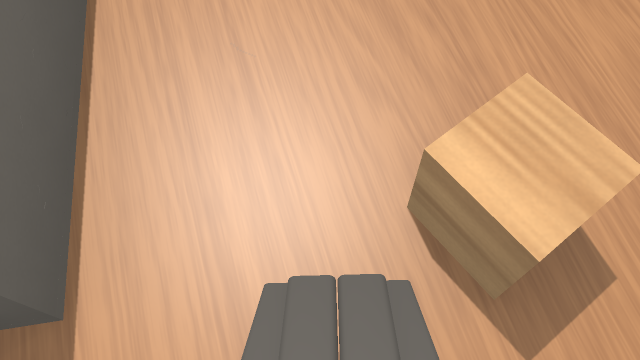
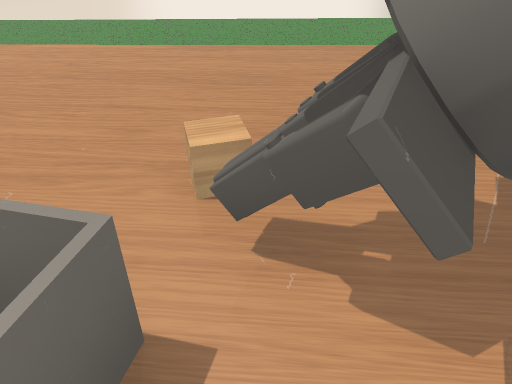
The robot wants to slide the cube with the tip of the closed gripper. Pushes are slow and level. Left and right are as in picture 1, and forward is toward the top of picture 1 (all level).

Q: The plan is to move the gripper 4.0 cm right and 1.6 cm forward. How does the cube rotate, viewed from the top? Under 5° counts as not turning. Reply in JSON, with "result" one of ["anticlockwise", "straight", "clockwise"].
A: {"result": "anticlockwise"}
